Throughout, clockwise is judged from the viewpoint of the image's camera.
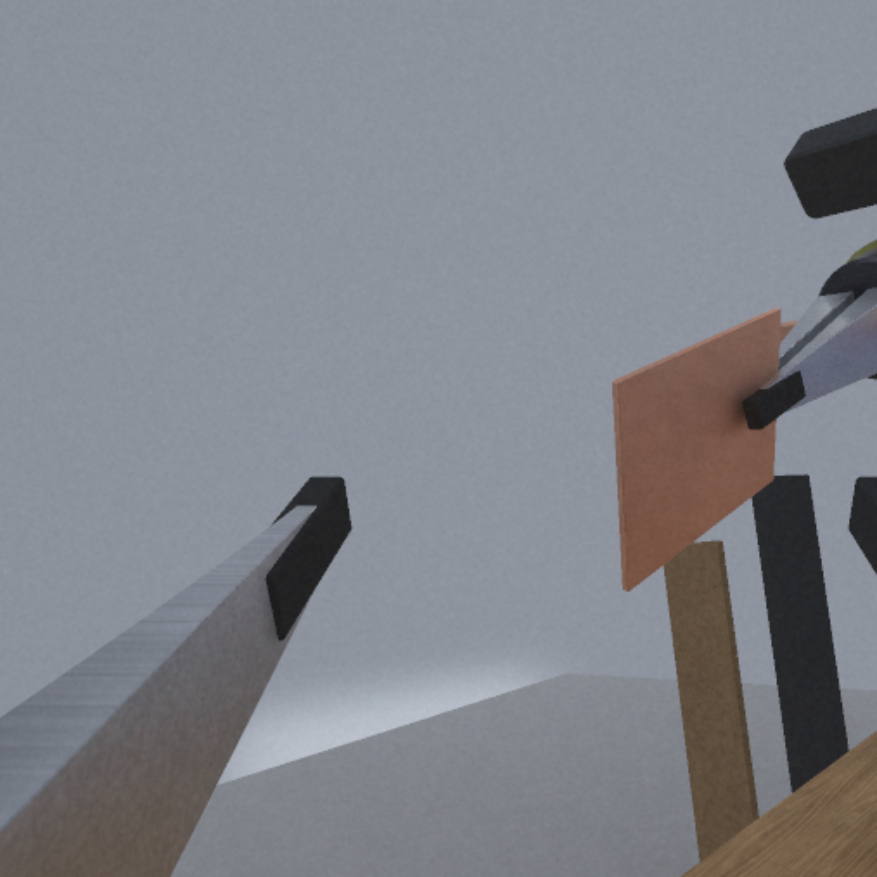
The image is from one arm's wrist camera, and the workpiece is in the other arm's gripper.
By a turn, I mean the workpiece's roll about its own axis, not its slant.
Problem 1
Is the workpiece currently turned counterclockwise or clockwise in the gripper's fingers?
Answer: clockwise
